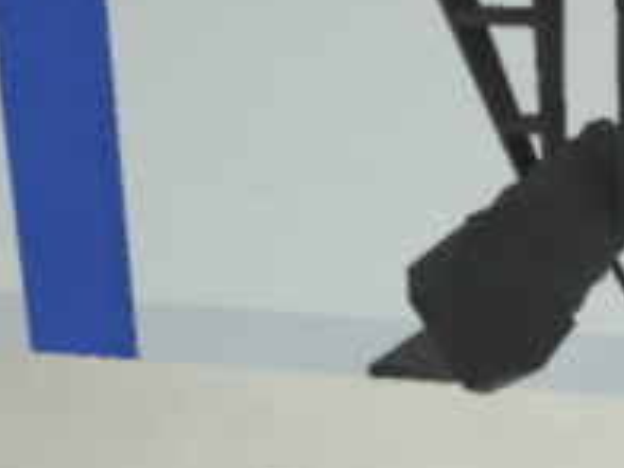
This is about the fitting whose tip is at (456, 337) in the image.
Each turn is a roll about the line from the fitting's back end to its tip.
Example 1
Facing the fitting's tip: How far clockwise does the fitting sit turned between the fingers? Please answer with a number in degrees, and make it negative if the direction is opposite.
-30
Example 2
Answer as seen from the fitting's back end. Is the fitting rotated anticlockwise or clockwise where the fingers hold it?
clockwise
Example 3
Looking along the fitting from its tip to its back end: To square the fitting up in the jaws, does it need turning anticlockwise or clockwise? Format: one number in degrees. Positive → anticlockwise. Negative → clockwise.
-30
